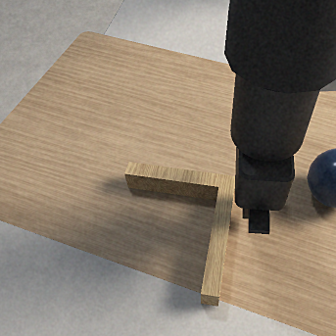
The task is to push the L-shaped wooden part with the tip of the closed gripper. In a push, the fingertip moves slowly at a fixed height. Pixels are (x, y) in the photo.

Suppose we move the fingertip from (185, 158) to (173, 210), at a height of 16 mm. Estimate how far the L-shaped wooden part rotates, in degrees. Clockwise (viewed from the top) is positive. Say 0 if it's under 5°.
-22
